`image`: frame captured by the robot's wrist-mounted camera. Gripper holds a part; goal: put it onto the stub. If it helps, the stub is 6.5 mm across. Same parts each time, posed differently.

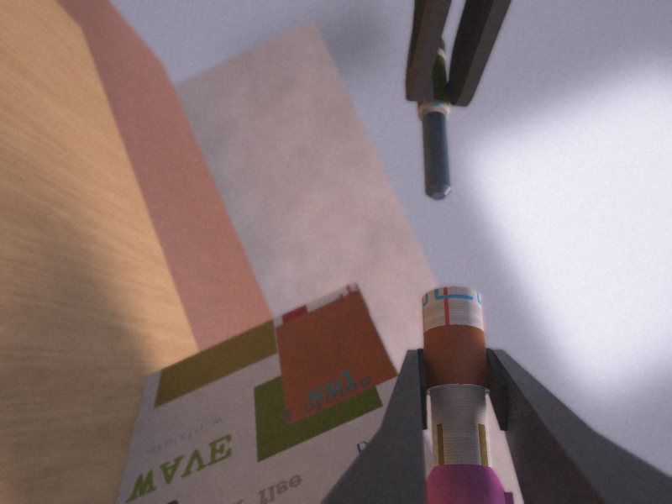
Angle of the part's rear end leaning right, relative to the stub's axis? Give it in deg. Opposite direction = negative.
0.0

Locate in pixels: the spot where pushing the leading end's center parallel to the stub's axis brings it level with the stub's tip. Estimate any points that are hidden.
(444, 197)

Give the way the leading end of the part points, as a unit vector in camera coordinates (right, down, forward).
[0.04, -0.88, 0.48]

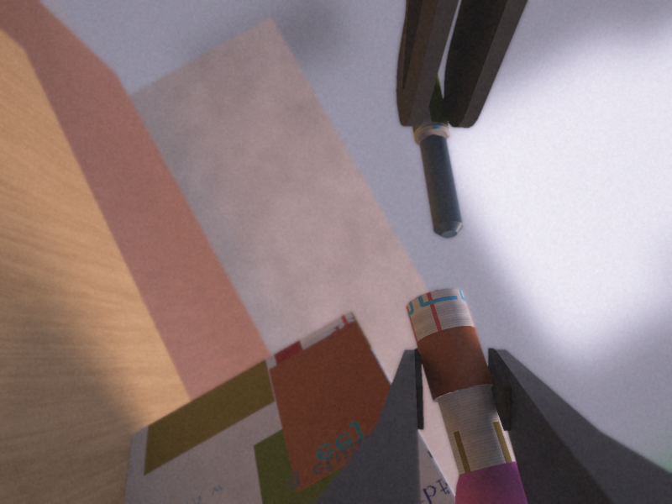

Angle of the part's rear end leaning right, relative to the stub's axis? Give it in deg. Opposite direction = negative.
8.1

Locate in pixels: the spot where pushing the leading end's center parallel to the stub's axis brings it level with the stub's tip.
(426, 254)

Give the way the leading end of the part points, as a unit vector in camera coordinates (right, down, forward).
[-0.21, -0.88, 0.42]

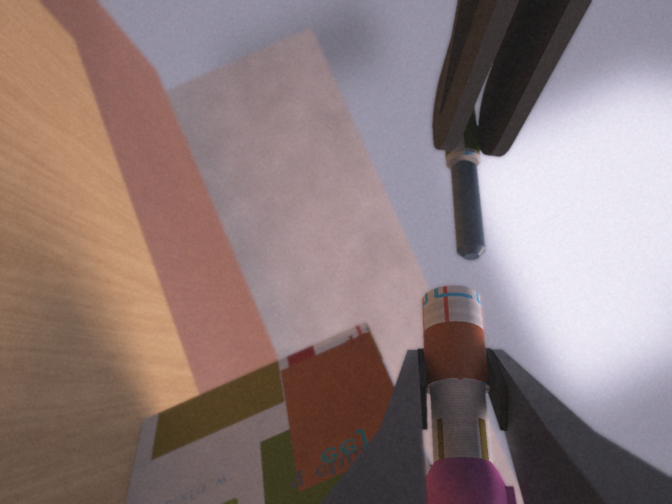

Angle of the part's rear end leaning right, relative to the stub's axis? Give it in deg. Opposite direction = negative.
0.5

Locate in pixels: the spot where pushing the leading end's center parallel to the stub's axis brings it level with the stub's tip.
(448, 265)

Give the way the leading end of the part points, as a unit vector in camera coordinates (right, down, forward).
[0.05, -0.83, 0.55]

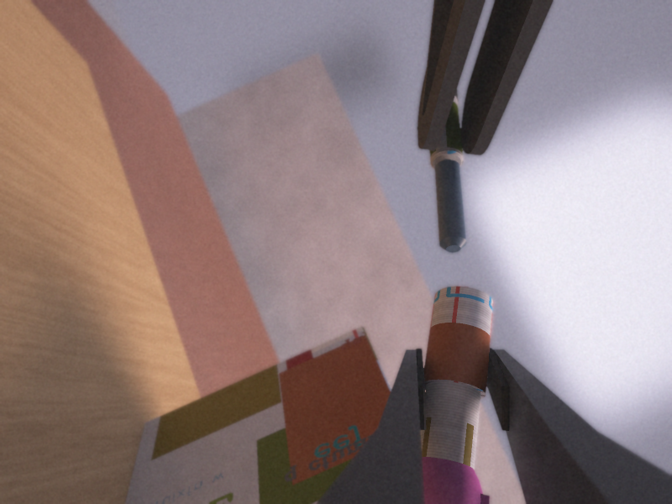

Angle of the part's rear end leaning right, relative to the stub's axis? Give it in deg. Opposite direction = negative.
-9.9

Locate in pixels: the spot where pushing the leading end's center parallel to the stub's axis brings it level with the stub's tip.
(459, 249)

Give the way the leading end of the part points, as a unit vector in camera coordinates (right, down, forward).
[0.21, -0.85, 0.48]

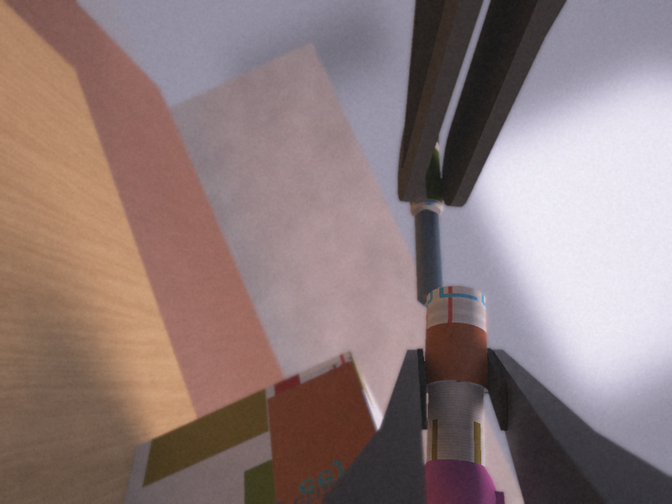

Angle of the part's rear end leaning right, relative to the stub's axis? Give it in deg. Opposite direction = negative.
-3.8

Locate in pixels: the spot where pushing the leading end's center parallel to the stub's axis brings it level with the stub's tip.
(455, 291)

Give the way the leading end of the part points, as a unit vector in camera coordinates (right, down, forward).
[0.11, -0.85, 0.51]

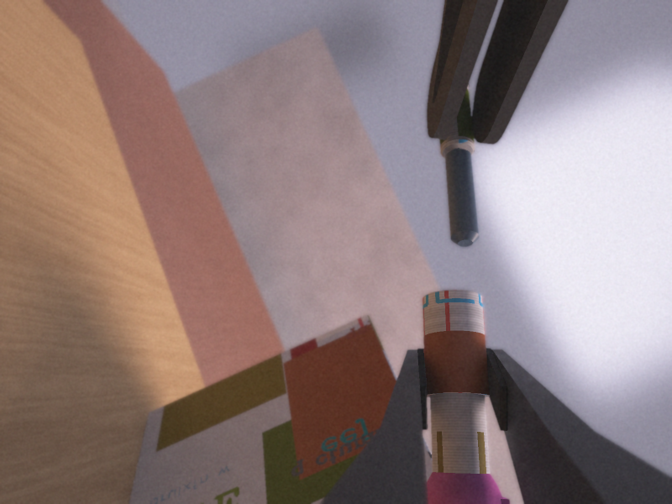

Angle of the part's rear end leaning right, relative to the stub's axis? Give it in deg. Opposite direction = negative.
-1.0

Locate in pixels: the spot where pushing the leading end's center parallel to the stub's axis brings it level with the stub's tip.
(448, 246)

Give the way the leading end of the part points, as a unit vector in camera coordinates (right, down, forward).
[0.02, -0.94, 0.35]

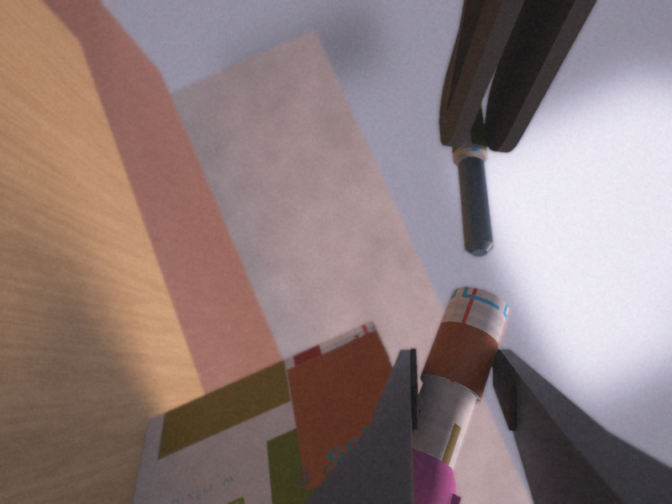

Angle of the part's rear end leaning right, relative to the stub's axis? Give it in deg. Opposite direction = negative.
-21.6

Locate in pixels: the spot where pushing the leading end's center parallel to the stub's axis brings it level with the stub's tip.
(476, 260)

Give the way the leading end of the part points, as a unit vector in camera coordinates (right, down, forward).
[0.41, -0.82, 0.41]

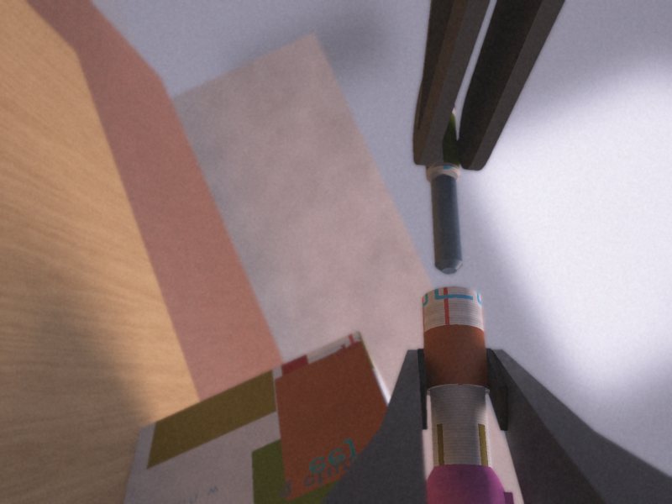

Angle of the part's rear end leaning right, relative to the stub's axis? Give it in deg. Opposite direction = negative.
0.0

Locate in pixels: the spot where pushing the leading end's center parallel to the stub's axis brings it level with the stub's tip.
(449, 271)

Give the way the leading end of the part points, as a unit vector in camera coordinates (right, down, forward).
[0.04, -0.88, 0.48]
